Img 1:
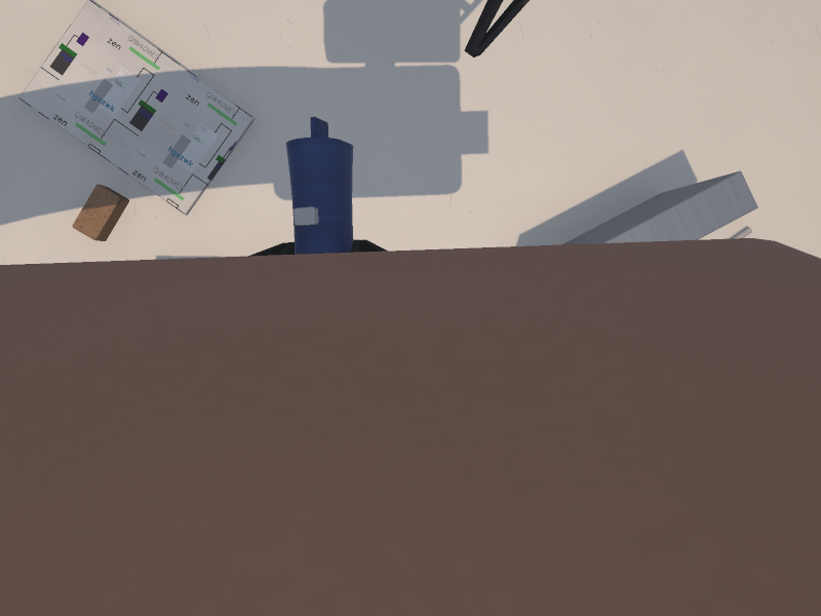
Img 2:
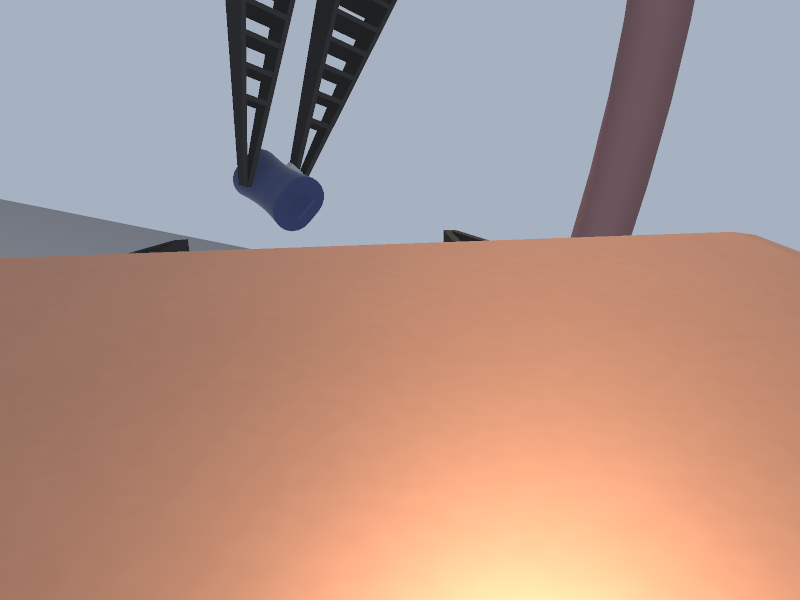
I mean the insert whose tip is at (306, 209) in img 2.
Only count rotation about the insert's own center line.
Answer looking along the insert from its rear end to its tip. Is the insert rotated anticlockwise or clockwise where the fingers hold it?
Anticlockwise
